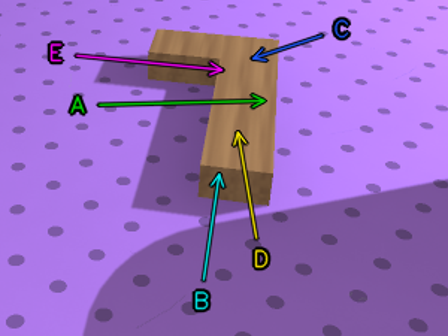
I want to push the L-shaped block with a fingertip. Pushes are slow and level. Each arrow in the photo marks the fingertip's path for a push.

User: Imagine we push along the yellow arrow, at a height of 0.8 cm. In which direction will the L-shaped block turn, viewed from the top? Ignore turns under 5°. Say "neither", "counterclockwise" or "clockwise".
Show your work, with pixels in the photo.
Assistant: The push goes from (256, 238) to (238, 132).
In the photo, it goes mostly up.
The center of mass is at (229, 95).
The push's line passes through the center of mass.
Pushing up, through the center of mass, slides it with almost no turn.
Answer: neither
